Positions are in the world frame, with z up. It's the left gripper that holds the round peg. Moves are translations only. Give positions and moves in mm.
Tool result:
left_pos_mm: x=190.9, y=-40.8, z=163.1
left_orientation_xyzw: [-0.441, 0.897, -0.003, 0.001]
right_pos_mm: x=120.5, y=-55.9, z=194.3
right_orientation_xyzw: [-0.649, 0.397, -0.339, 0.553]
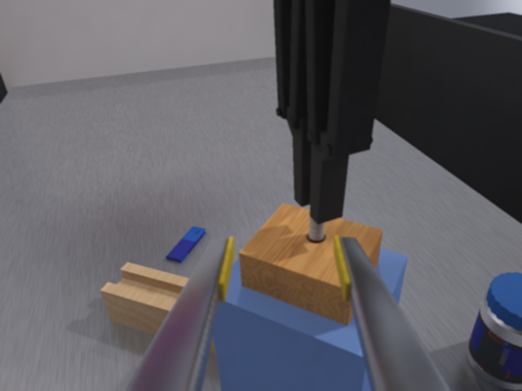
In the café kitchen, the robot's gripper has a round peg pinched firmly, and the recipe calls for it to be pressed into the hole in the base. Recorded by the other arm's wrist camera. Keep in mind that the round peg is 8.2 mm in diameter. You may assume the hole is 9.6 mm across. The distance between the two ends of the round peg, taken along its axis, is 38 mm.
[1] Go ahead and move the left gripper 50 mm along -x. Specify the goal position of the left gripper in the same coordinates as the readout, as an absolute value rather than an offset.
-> x=140.9, y=-40.8, z=163.1
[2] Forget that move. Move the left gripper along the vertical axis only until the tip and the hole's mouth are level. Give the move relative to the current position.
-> x=0.0, y=0.0, z=-0.5
